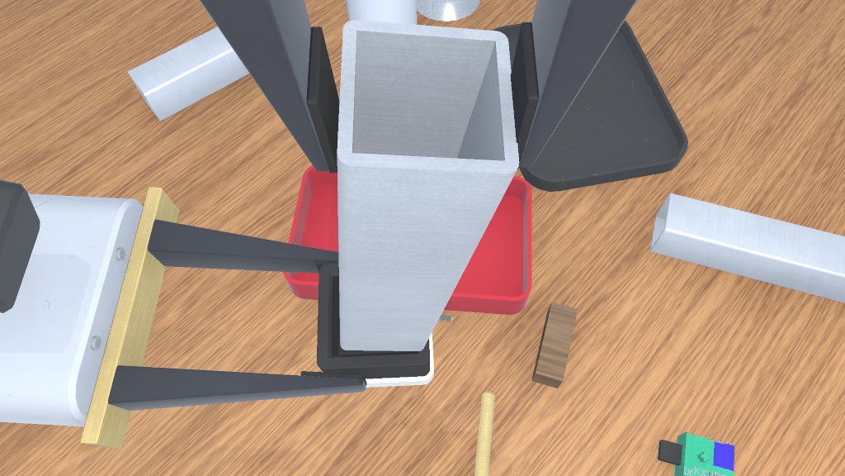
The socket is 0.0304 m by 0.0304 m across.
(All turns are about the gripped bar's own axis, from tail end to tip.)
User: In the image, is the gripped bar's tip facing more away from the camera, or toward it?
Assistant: away
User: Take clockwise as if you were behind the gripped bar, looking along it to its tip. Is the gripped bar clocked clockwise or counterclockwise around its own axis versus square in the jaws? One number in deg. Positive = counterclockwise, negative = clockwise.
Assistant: 0
